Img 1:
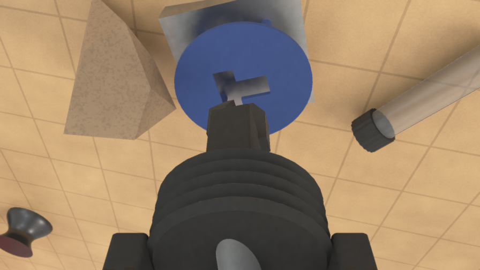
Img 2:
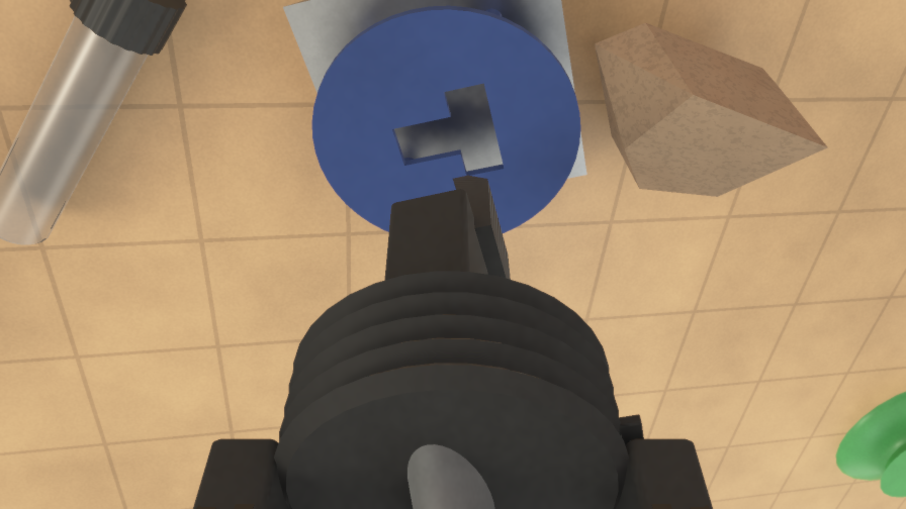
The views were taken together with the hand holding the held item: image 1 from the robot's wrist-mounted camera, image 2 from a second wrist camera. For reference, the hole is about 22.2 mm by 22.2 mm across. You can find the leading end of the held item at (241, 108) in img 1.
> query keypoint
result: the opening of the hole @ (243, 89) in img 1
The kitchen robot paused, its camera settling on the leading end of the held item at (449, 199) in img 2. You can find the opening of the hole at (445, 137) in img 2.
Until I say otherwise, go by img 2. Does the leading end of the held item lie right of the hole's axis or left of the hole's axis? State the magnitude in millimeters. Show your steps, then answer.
Leading end at (449, 199), hole at (445, 137)
Gap along the axis ≈ 18.5 mm
Pushed straight in, it lands at (450, 152)
Its miss has a component of 4.7 px right
Scale that way ≈ 4.41 px/mm
Offset = 4.7 / 4.41 = 1.1 mm
Answer: right, 1.1 mm
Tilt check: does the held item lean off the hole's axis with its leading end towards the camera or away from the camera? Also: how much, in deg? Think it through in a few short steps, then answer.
If it were straight, the held item would be seen about 36° from end-on
It's seen about 37° from end-on
Its rear end leans 37 - 36 = 1° away from the camera, so its leading end points towards the camera
Answer: towards, 1 degree
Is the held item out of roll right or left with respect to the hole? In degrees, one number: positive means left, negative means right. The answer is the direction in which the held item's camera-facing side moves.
+1
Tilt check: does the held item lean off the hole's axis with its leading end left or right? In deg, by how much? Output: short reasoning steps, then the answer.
Leading end at (449, 199)
50 mm back along its center line: (451, 390)
If it were straight, that would be at (447, 387)
The difference has a component of 4.3 px right
At about 6.4 px/mm, that's 4.3 / 6.4 = 0.7 mm
Its rear end leans asin(0.7 / 50) = 1° that way, so its leading end points left
Answer: left, 1 degree
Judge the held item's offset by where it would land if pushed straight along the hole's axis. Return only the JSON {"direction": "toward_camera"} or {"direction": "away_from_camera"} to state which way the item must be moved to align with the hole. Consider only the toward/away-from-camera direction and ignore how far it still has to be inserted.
{"direction": "toward_camera"}
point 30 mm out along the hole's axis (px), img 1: (244, 135)
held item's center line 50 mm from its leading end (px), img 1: (240, 209)
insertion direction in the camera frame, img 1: [0.00, -0.66, 0.75]
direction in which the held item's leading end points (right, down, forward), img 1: [0.01, -0.65, 0.76]
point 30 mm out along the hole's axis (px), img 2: (444, 218)
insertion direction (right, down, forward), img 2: [0.00, -0.64, 0.77]
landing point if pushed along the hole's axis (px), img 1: (241, 82)
